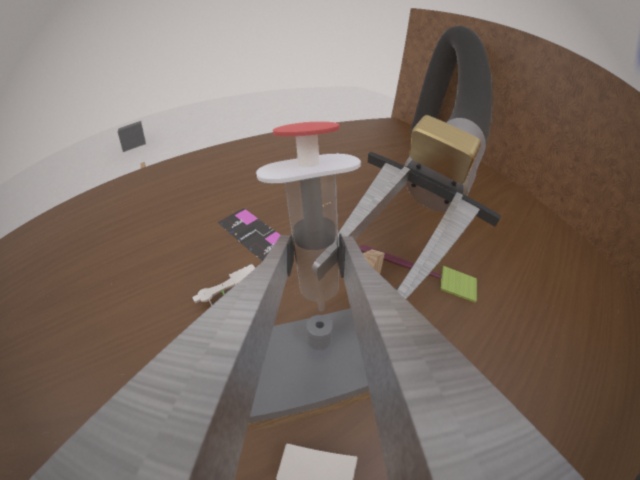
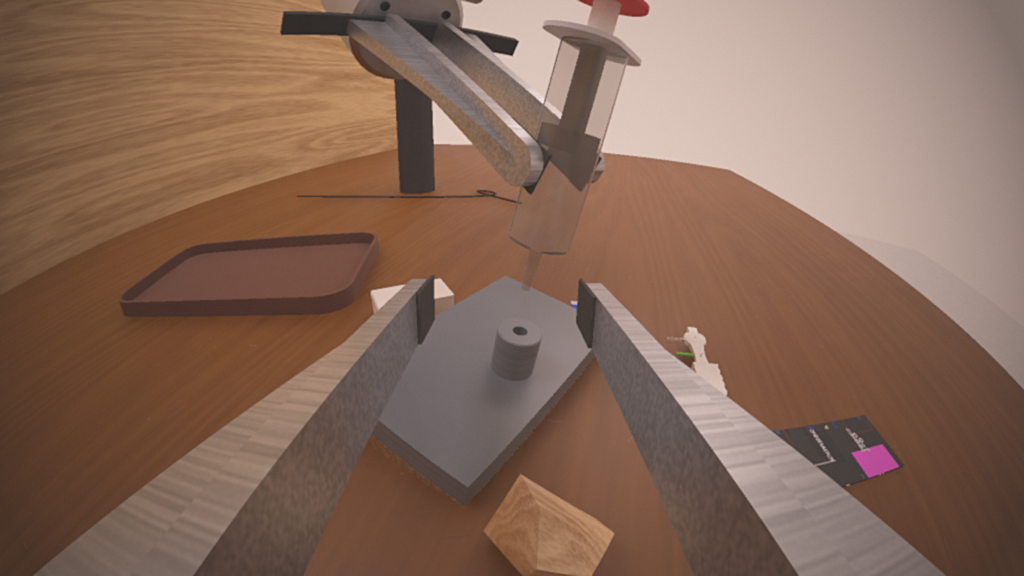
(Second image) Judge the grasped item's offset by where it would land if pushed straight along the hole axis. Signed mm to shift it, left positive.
-2 mm
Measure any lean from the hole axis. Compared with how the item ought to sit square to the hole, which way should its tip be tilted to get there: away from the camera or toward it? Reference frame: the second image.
Away from the camera
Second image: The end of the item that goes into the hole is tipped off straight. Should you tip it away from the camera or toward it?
away
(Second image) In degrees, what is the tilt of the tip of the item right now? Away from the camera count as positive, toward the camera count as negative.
-4°
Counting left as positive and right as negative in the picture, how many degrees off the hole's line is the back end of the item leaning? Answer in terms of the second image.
-4°
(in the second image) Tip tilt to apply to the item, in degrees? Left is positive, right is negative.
-4°
